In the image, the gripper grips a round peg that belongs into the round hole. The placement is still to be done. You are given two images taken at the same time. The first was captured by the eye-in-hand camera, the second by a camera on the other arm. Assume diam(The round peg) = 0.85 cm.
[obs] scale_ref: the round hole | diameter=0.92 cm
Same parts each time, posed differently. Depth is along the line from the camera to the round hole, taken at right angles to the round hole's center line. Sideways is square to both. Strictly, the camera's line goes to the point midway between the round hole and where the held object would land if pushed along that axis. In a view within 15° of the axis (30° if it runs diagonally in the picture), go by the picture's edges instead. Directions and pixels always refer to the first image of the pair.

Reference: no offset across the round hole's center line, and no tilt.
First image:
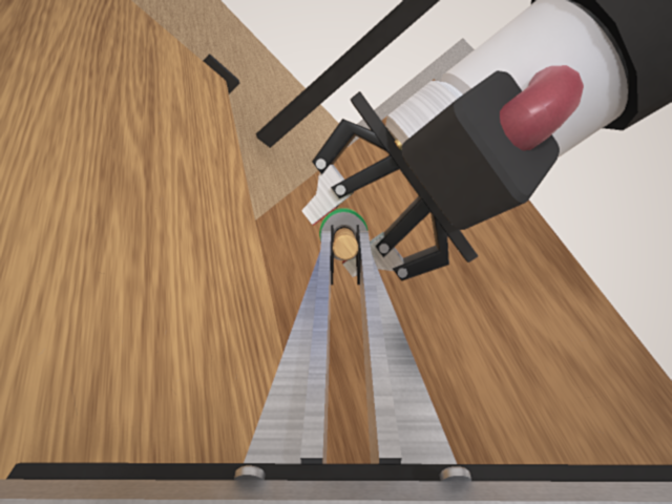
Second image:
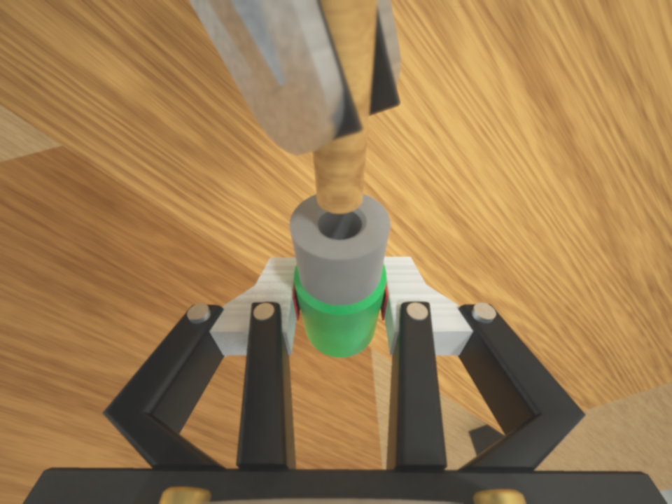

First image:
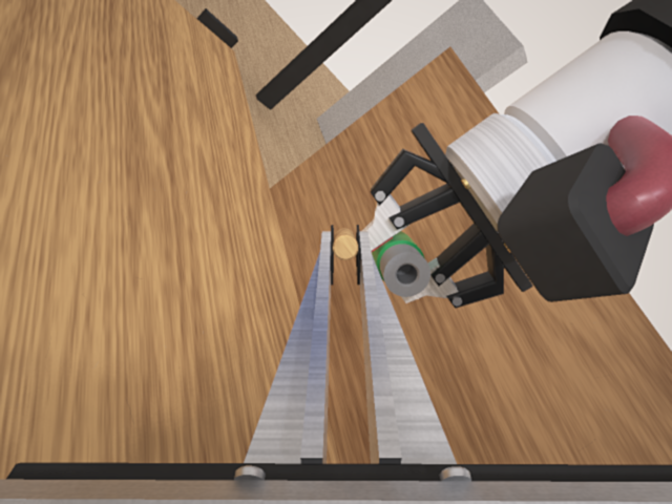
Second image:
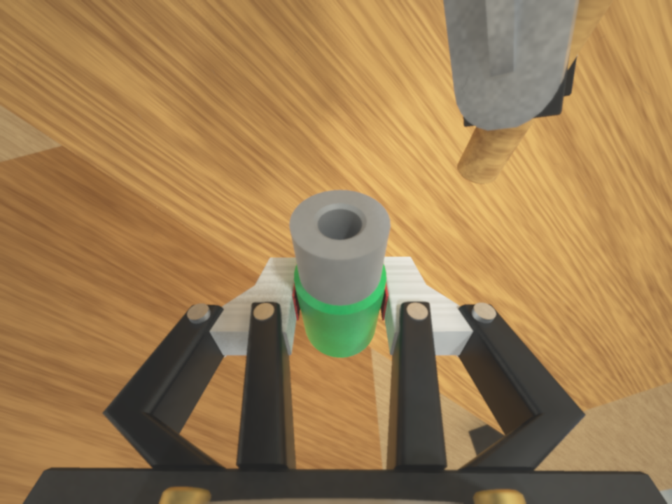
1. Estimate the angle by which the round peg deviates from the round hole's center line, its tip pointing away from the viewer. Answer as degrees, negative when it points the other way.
5
